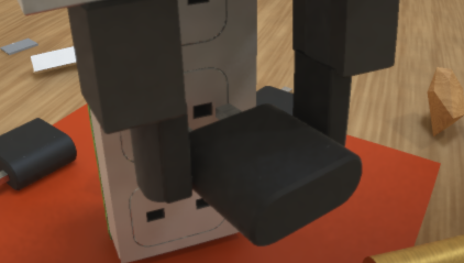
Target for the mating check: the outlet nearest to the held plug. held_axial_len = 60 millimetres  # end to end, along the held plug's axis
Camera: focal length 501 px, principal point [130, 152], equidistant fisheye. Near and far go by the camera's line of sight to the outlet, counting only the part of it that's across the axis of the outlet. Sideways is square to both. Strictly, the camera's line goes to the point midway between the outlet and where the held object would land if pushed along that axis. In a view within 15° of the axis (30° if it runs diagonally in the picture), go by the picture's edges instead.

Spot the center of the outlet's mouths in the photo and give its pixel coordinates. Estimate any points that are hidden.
[175, 116]
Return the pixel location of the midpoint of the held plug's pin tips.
[197, 118]
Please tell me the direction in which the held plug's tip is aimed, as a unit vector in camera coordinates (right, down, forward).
[-0.46, -0.44, 0.77]
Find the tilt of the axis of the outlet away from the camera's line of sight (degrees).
34
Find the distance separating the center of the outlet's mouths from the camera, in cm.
18.7 cm
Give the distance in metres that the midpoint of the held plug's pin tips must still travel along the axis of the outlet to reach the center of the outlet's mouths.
0.0047 m
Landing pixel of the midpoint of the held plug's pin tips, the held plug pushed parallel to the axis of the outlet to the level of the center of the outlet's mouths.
[193, 112]
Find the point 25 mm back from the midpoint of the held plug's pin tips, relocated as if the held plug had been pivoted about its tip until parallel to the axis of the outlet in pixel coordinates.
[225, 153]
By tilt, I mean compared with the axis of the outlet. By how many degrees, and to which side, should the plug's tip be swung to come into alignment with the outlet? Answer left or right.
11 degrees, right
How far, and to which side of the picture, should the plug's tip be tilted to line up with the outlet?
11° to the right
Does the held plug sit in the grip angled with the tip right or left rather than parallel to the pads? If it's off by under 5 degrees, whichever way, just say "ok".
left
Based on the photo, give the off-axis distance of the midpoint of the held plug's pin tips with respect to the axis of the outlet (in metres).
0.0071
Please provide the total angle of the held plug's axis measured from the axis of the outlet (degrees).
13
